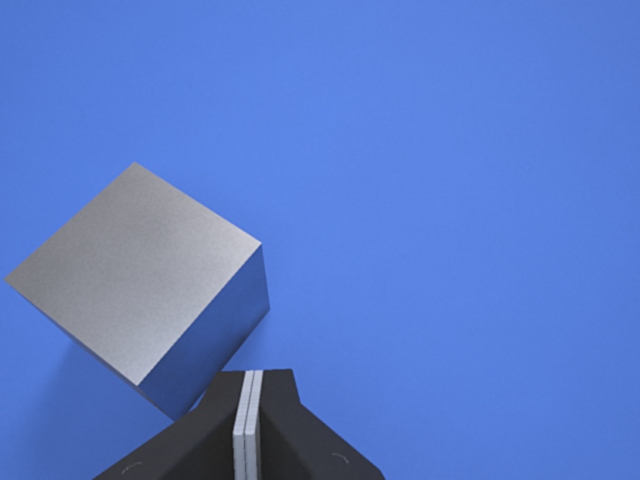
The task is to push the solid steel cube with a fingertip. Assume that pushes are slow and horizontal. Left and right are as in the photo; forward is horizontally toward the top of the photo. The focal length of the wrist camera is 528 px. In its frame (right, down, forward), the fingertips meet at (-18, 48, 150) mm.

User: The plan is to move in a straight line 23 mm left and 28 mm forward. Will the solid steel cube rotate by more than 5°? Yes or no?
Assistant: No

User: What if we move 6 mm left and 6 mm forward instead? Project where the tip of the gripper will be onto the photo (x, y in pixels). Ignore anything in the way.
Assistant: (234, 386)

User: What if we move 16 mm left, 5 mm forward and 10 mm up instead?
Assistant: (193, 383)
